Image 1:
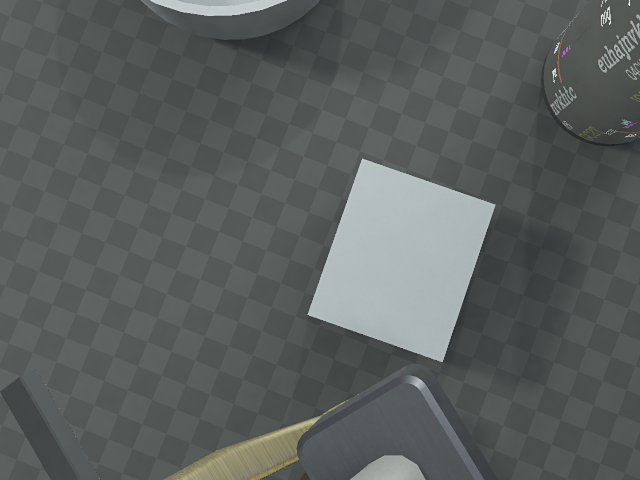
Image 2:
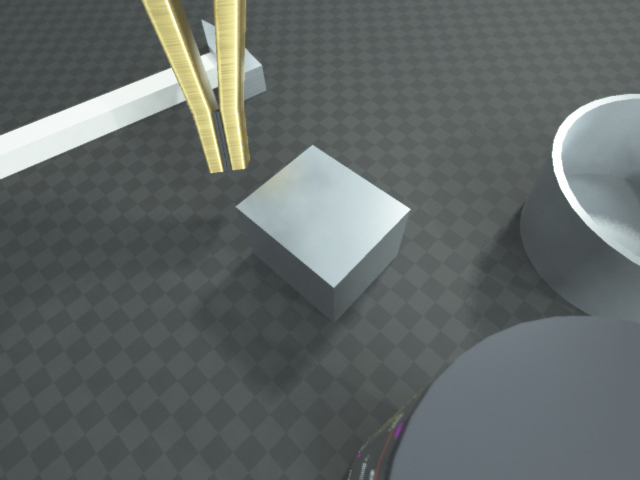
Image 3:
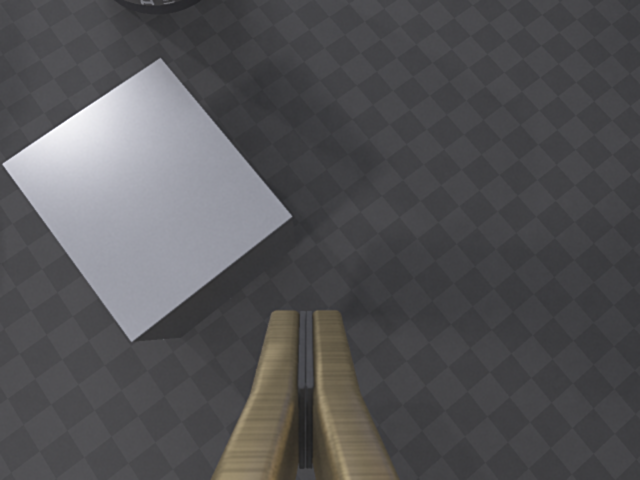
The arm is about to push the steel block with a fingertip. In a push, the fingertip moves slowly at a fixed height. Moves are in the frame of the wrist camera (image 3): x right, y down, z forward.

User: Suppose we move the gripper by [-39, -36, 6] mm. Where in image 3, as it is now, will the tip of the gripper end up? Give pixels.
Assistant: [170, 215]

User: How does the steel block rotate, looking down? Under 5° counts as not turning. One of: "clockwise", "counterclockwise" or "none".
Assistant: none
